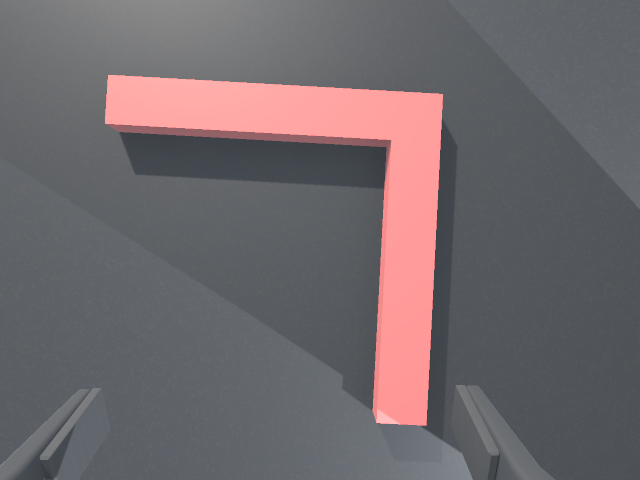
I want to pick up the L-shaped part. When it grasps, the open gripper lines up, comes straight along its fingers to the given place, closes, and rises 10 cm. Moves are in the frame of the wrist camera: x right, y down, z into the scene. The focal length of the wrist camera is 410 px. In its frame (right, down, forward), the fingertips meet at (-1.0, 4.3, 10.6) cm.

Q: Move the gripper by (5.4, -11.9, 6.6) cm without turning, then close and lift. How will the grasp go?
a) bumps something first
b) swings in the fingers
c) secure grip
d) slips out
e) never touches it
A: e
